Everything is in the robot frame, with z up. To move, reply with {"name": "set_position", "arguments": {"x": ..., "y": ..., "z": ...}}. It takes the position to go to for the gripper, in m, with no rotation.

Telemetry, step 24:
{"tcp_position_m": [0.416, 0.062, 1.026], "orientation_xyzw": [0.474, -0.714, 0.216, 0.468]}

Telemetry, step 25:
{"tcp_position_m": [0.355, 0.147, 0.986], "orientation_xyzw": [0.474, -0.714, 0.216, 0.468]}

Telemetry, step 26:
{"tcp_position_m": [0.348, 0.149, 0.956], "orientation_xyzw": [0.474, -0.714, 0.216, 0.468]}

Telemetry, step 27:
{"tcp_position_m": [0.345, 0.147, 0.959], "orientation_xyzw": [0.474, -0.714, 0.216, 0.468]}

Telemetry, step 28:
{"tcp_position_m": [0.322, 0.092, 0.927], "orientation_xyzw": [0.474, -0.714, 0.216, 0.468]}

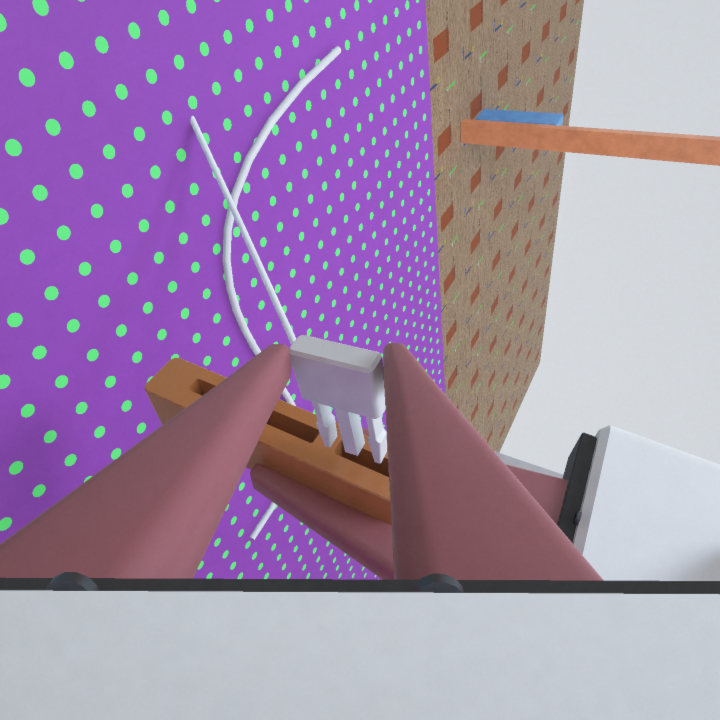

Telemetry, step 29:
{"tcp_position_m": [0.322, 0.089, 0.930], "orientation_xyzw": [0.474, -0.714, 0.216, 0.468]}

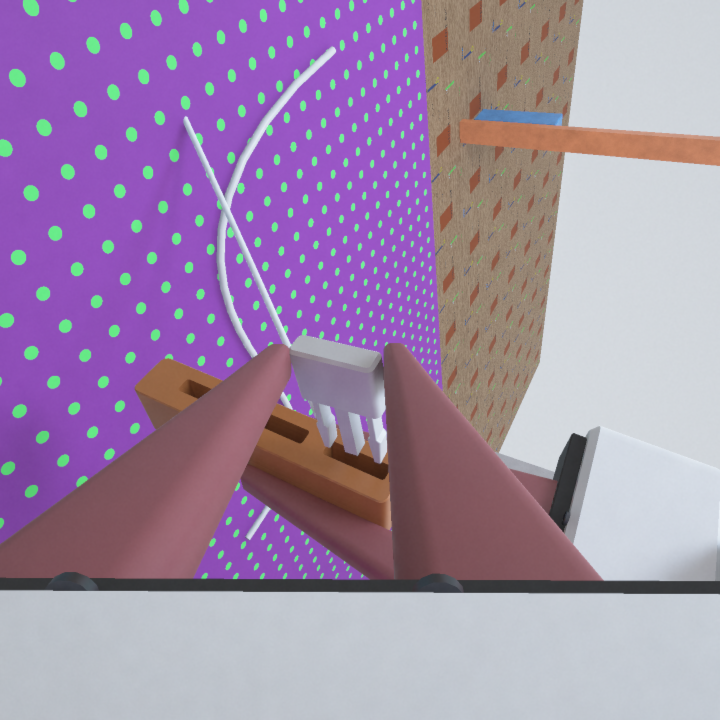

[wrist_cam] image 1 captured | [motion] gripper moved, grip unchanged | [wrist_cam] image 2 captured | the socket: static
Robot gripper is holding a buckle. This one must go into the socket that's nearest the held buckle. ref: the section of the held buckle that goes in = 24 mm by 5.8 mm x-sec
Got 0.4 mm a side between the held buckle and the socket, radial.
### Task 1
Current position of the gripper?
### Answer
[0.322, 0.089, 0.930]
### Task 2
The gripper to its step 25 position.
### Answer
{"name": "set_position", "arguments": {"x": 0.355, "y": 0.147, "z": 0.986}}
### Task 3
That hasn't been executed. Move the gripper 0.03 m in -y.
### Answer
{"name": "set_position", "arguments": {"x": 0.322, "y": 0.059, "z": 0.930}}
